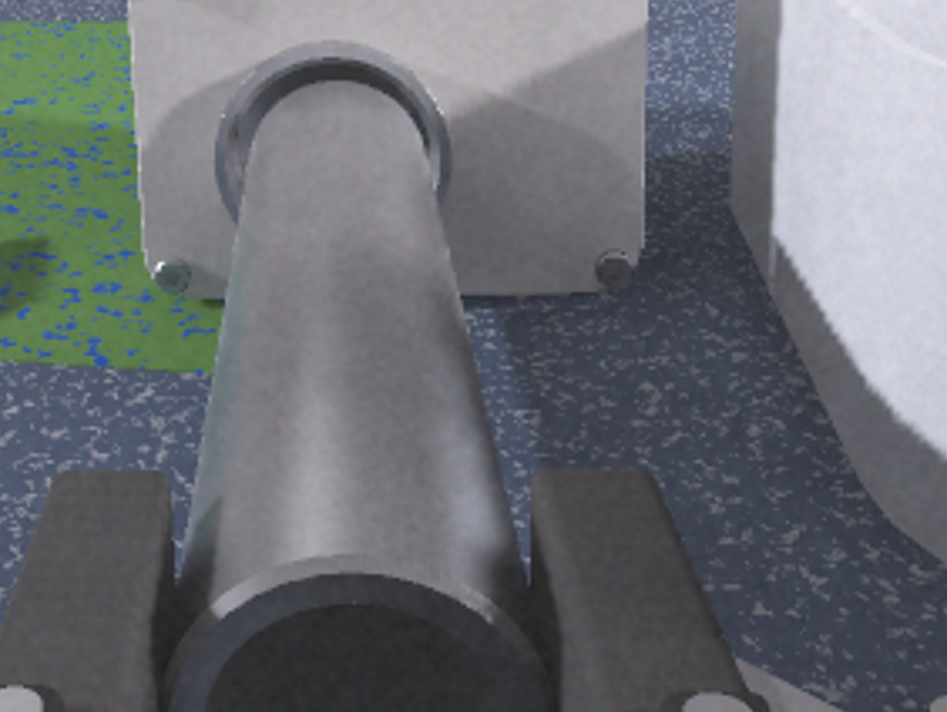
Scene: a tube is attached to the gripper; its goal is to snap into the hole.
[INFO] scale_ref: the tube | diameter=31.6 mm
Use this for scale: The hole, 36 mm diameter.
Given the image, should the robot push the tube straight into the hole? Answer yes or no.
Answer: Yes. It's lined up and straight, so guide it straight in.
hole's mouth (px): [332, 161]
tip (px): [337, 165]
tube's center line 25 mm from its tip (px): [339, 216]
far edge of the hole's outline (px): [334, 254]
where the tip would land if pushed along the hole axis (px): [337, 159]
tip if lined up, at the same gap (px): [332, 168]
